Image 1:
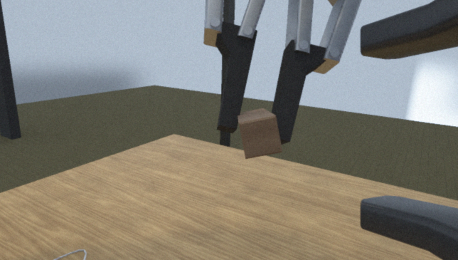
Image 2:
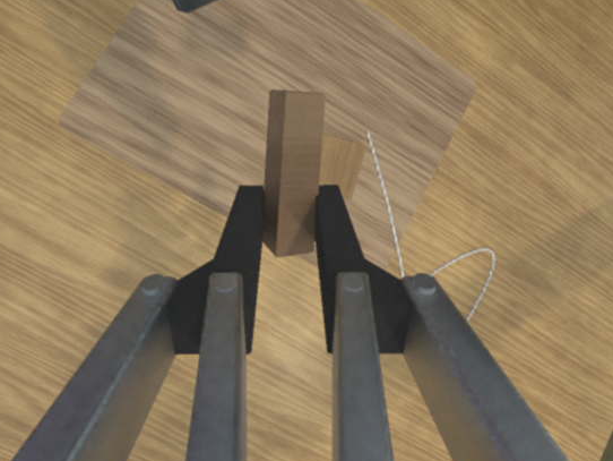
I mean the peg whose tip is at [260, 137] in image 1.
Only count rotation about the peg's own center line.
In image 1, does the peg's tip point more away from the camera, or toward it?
Toward
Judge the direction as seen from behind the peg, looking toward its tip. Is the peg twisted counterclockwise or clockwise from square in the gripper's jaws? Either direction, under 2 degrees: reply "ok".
Clockwise
